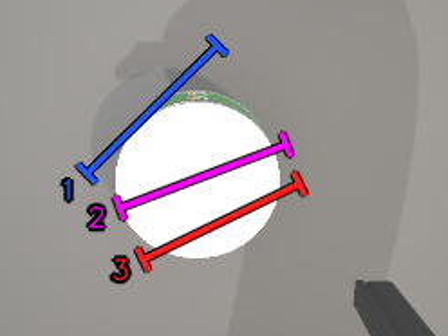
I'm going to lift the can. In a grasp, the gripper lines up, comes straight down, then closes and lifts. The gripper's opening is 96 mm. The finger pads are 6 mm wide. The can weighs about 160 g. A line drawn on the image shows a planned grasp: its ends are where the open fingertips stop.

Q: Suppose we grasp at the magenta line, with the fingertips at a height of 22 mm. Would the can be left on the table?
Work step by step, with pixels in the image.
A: Open fingertips: (119, 208) and (286, 144)
Way in: clear.
The fingers overlap it by 13 mm from their tips.
Width at the pads: 84 mm
Once gripped, the pads press on it head-on.
Weight: about 160 g
Center of mass: (196, 173), 2 mm horizontally from the middle of where it's gripped
The pads can hold that.
Answer: No.
